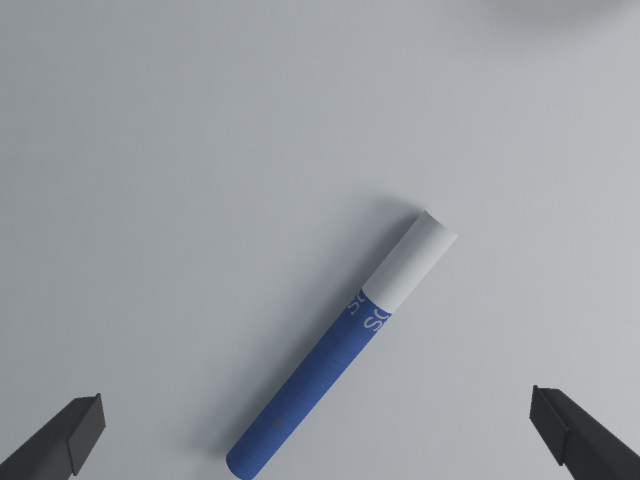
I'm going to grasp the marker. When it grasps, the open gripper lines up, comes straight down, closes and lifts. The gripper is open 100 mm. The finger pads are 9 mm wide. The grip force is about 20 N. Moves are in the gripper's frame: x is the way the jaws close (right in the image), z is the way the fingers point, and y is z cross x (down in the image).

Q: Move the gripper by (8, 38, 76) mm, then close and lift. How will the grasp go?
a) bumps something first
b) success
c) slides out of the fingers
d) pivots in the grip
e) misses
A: e

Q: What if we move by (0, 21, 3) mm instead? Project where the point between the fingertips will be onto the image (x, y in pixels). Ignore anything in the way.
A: (319, 471)

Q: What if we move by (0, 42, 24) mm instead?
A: (319, 475)

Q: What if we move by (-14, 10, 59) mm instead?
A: (276, 328)
